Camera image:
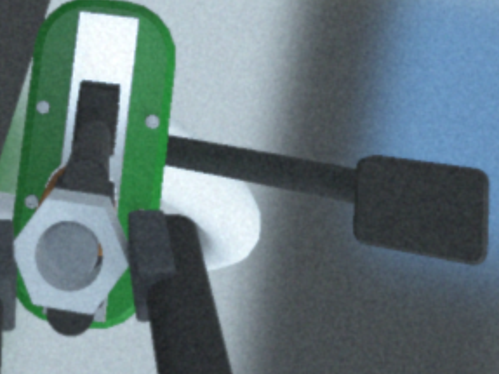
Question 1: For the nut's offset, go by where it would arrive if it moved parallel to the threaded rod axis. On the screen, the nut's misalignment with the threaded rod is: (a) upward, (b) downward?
(a) upward

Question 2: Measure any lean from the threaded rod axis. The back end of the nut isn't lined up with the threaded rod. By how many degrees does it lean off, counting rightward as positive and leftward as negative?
-4.6°

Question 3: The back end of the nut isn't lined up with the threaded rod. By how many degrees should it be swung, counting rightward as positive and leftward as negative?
+4.6°

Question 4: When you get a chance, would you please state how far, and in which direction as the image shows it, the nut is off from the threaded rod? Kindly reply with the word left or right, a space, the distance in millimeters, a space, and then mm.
right 1.6 mm
